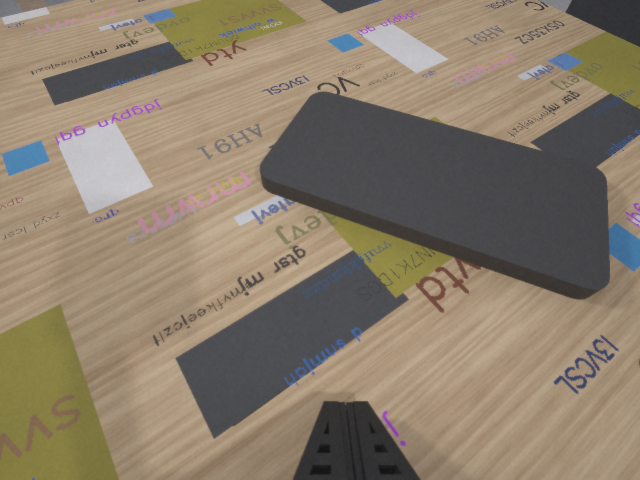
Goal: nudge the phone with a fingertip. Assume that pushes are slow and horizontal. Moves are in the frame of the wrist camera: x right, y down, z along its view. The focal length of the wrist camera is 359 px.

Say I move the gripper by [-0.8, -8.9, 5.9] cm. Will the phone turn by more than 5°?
Yes

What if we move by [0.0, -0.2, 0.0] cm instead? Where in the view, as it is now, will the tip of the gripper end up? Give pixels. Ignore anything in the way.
[345, 405]

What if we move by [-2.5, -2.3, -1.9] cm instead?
[246, 353]

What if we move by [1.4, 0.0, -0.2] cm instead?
[393, 416]

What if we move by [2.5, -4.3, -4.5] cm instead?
[514, 281]
